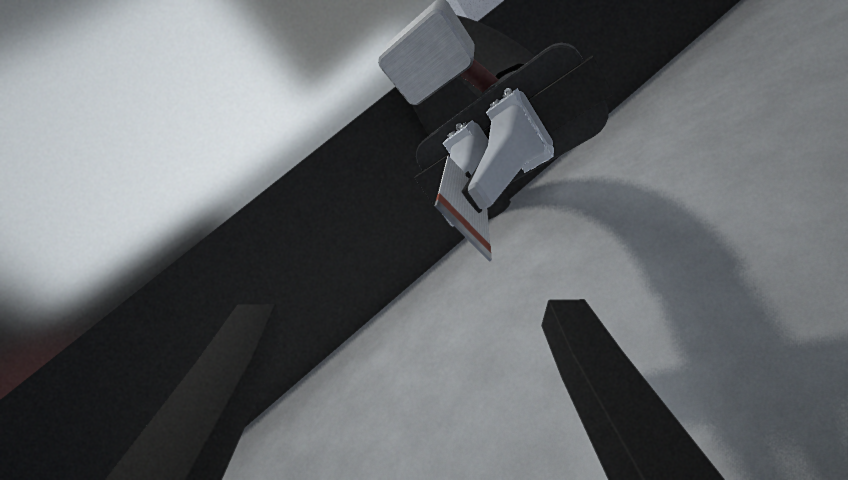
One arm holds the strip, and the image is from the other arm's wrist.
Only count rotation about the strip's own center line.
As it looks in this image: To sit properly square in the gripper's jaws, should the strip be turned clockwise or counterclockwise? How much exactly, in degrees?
Clockwise, 7°
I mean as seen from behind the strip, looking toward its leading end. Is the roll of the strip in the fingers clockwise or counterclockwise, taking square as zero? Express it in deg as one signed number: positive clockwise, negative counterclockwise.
7
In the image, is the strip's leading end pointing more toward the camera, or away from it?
Toward
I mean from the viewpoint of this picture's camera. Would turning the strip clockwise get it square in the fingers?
Yes
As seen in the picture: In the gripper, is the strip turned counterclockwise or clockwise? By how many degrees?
Counterclockwise, 7°
